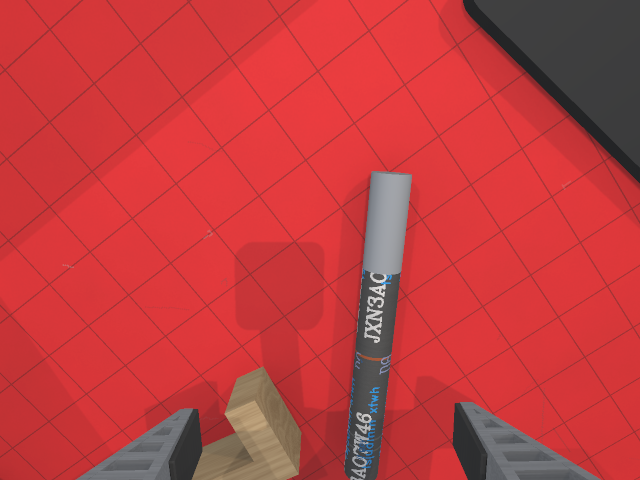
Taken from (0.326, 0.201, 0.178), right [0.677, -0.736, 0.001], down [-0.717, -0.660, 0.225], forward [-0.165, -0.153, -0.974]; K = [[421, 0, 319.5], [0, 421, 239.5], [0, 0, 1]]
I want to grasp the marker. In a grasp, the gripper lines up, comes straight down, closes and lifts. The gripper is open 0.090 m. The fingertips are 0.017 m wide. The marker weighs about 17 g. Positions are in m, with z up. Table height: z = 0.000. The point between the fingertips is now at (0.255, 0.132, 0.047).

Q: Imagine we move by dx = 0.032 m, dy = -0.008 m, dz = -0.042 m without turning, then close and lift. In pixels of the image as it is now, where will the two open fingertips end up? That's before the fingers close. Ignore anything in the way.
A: (286, 331) and (489, 326)

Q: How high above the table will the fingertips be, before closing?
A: 0.005 m

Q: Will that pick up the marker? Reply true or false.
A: true

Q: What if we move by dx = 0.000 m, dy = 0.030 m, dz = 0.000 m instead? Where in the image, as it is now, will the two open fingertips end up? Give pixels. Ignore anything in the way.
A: (132, 377) and (392, 371)
